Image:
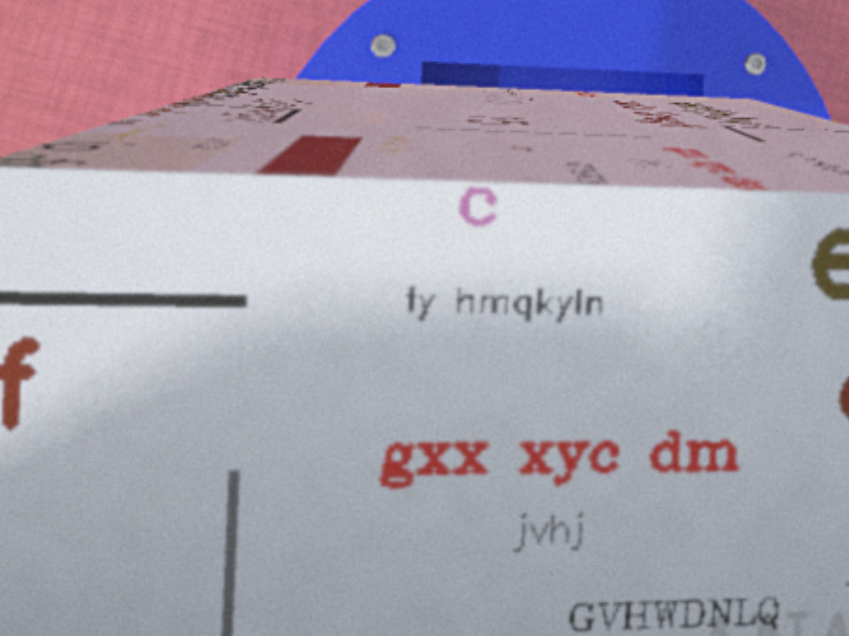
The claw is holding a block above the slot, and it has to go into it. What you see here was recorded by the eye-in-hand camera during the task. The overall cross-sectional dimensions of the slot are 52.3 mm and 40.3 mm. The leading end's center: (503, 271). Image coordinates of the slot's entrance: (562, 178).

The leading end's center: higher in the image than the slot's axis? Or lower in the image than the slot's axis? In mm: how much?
1 mm higher
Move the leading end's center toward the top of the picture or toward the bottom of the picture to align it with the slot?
Down
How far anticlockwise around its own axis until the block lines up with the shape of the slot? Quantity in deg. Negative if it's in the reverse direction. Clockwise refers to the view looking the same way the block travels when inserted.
0
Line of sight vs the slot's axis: 12°
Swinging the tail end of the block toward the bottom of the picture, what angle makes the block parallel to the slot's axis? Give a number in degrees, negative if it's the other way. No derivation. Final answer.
-2
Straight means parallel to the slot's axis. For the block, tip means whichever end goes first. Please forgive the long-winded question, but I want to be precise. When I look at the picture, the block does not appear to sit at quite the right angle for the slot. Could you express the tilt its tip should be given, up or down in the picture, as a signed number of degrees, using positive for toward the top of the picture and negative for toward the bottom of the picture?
-2°
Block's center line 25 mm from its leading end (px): (520, 349)
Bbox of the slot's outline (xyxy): [411, 61, 704, 288]
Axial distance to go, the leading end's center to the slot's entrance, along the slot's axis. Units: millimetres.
Can't tell exactly from nearly end-on: about 75 to 96 mm. A side view would settle it.
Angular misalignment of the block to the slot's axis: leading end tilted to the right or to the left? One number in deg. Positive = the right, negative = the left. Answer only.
4
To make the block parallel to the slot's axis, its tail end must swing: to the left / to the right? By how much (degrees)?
4° right
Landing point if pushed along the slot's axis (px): (441, 175)
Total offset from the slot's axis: 22 mm
